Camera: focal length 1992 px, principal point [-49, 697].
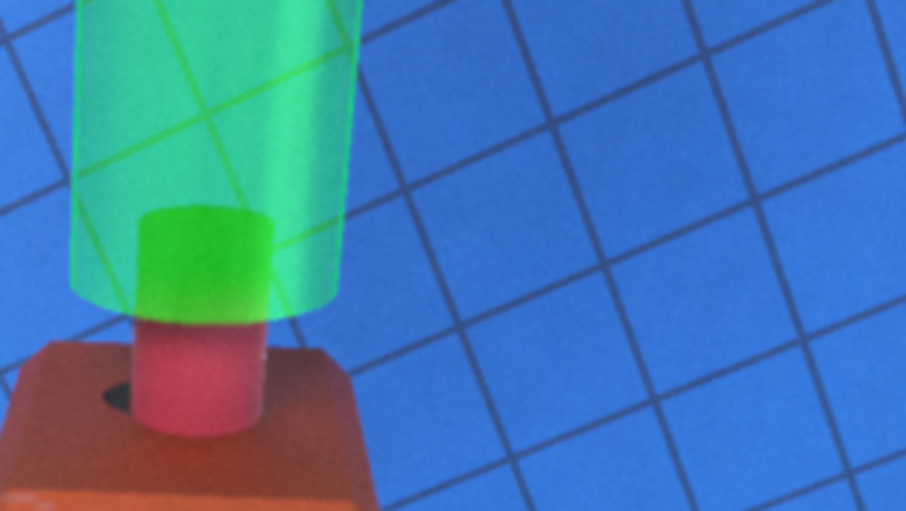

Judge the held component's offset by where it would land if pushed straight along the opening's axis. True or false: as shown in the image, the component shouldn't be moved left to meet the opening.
False
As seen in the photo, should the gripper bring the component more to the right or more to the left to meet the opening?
It should bring it more to the left.
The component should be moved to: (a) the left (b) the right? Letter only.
a
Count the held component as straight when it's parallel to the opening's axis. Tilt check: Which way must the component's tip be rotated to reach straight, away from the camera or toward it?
The tip must be rotated 2° toward the camera.
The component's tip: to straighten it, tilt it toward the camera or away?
Toward, by 2°.
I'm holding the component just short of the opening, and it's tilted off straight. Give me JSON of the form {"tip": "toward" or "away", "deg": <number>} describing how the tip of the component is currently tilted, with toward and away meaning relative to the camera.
{"tip": "away", "deg": 2}
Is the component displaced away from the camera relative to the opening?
No
